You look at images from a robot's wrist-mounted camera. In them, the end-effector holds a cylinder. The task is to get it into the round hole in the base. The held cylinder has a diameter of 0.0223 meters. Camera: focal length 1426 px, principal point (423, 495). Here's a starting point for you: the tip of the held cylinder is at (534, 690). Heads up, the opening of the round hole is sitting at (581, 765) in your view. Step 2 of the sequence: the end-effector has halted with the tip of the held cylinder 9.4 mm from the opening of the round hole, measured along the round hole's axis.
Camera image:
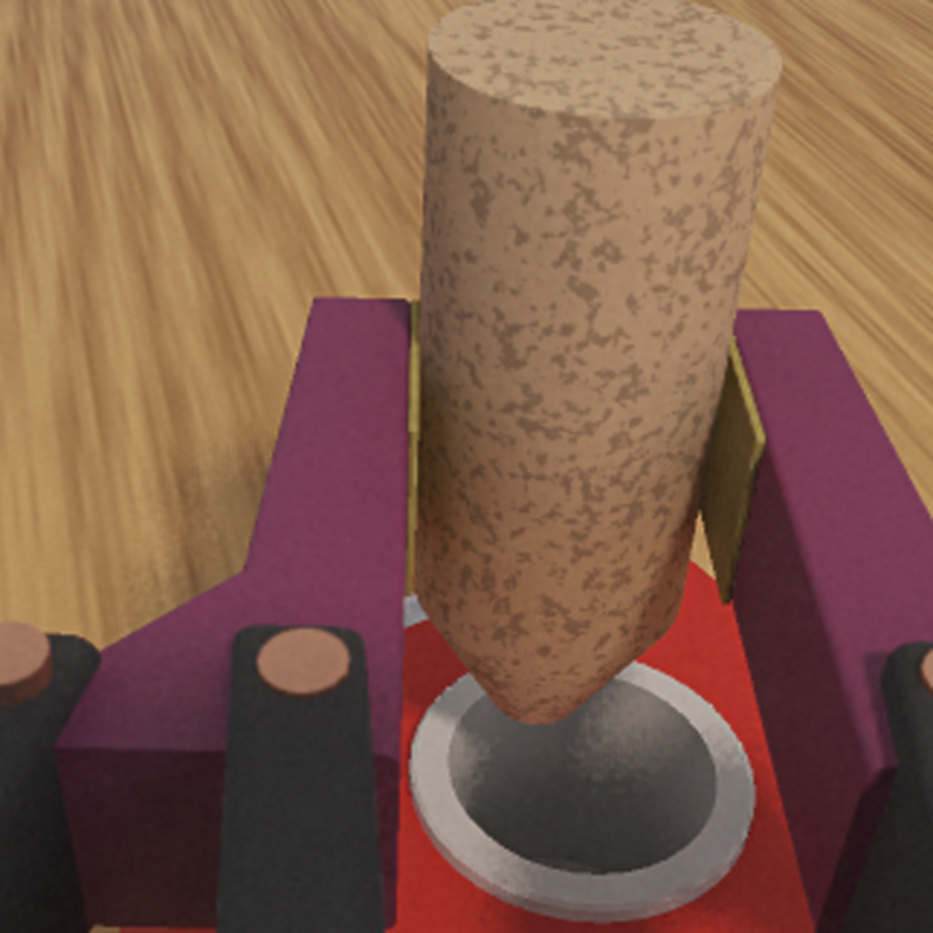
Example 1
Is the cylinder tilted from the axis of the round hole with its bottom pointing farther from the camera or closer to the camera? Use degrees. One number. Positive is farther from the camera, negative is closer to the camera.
1
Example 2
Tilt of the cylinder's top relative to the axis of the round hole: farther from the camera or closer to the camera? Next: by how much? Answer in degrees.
Closer, 1°
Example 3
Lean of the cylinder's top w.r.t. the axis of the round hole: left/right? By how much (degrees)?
0°
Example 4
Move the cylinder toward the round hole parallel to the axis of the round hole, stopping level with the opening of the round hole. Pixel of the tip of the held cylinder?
(525, 763)
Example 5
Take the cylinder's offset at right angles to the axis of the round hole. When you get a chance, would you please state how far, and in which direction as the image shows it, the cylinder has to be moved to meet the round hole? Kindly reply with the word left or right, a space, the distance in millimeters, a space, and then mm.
right 5.1 mm
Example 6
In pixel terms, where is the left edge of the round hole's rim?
(449, 745)
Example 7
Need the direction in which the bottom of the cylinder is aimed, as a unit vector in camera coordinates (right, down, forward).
[-0.03, 0.79, 0.61]
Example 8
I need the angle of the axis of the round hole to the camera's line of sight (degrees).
43°
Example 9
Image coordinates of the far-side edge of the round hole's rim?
(592, 673)
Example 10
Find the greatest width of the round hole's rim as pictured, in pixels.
271 px
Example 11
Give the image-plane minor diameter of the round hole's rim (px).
199 px
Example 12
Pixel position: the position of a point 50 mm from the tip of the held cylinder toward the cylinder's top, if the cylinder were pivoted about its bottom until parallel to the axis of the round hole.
(594, 157)
